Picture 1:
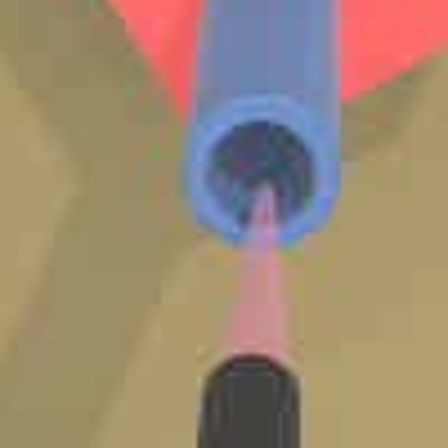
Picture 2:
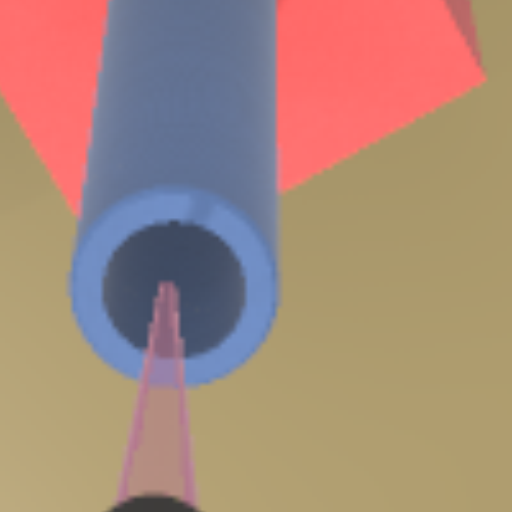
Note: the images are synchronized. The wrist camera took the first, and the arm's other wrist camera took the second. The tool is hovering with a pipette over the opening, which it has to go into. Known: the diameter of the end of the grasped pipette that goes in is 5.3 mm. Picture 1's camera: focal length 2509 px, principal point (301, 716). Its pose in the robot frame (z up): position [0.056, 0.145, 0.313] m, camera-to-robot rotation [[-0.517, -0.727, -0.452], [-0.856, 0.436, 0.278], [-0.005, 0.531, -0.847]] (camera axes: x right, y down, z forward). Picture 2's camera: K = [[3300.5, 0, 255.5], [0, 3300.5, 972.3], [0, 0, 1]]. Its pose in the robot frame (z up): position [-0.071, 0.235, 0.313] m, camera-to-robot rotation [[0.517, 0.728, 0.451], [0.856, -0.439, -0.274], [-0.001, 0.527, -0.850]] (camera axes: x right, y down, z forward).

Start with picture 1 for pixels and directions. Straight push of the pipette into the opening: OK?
Yes. It's lined up and straight, so guide it straight in.
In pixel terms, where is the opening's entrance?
(261, 174)
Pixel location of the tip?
(265, 188)
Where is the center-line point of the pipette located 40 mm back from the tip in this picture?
(252, 382)
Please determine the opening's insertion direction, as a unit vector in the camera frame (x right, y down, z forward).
[0.01, -0.53, 0.85]
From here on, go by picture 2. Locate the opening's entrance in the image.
(174, 291)
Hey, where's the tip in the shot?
(167, 288)
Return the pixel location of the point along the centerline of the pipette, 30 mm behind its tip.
(158, 463)
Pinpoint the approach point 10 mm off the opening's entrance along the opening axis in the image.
(170, 345)
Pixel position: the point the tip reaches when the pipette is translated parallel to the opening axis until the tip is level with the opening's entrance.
(167, 280)
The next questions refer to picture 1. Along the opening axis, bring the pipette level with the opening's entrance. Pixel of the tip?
(266, 182)
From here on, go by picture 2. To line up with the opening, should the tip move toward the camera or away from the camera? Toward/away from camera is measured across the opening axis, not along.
Away
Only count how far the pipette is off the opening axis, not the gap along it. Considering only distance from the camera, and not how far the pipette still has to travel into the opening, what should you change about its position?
Move it farther from the camera
